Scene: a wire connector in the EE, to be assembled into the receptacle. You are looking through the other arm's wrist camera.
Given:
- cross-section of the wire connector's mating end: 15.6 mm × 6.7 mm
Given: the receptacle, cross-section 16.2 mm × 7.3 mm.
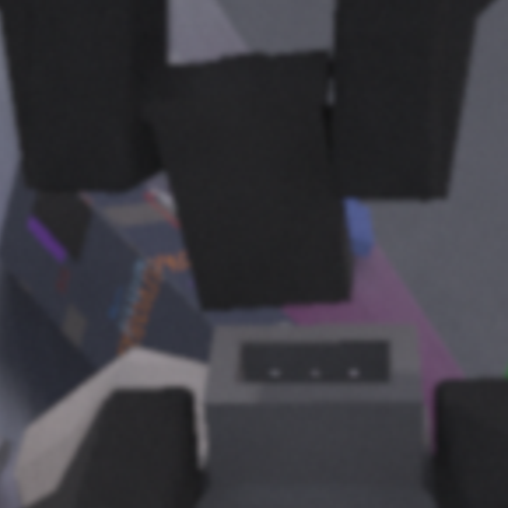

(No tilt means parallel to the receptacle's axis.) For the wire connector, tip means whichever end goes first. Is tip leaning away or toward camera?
away
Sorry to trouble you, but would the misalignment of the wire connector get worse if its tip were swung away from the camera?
Yes
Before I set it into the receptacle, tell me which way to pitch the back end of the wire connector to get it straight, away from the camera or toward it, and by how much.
Away from the camera by 4°
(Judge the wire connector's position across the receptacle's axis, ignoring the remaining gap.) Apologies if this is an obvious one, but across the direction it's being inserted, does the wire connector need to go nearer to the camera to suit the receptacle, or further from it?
nearer
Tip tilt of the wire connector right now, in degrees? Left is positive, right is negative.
-7°
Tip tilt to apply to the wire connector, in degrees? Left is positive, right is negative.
+7°
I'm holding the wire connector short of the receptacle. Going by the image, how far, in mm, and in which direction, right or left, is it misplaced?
3.3 mm, left
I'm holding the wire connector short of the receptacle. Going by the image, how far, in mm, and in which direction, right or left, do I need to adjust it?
3.3 mm, right
